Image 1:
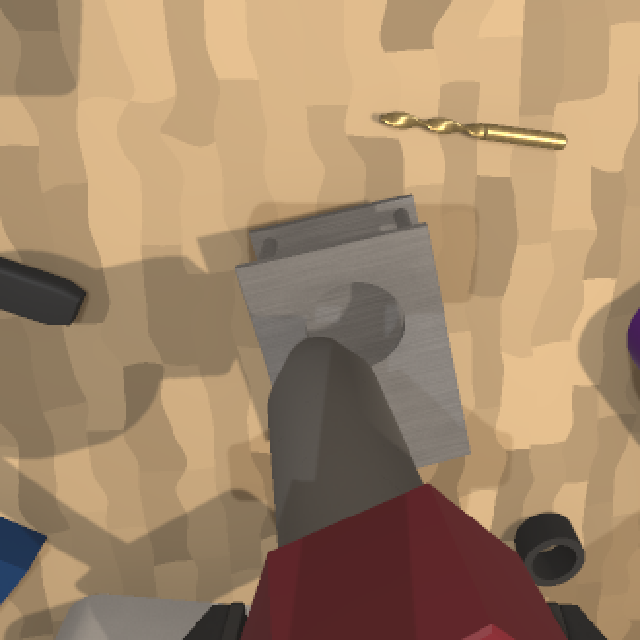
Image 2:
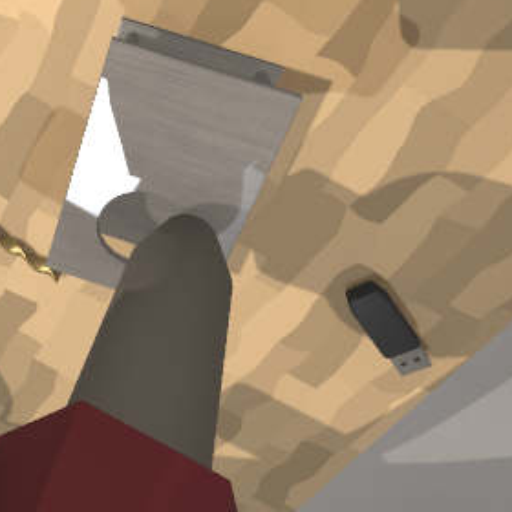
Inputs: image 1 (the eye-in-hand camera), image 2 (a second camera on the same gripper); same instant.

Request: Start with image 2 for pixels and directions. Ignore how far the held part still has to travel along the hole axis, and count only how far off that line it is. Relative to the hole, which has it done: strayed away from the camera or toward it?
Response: toward
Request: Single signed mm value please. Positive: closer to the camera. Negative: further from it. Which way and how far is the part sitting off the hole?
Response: 2
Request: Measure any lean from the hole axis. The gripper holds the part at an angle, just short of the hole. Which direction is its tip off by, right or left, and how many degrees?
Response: Right, 10.6 degrees
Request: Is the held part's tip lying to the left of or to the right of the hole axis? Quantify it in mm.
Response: right, 15 mm
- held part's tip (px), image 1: (315, 364)
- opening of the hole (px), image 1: (356, 326)
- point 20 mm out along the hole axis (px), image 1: (359, 370)
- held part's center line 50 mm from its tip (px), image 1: (350, 501)
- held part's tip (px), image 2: (188, 239)
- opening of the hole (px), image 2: (142, 230)
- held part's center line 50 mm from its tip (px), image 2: (149, 386)
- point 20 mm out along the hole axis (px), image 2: (137, 276)
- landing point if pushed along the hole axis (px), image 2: (188, 229)
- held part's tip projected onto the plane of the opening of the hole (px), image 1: (316, 354)
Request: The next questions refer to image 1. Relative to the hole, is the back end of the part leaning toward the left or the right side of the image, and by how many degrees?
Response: Toward the right side, 9.5 degrees
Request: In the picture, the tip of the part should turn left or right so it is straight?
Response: right
